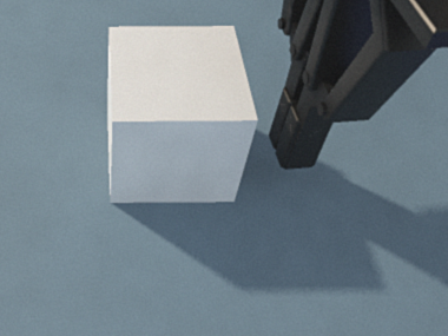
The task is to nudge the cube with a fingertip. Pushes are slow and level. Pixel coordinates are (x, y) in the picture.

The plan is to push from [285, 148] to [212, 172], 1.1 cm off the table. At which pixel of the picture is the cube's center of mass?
[171, 114]

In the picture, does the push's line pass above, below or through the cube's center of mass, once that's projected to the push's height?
Below it

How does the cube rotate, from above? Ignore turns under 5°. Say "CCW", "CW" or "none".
CW
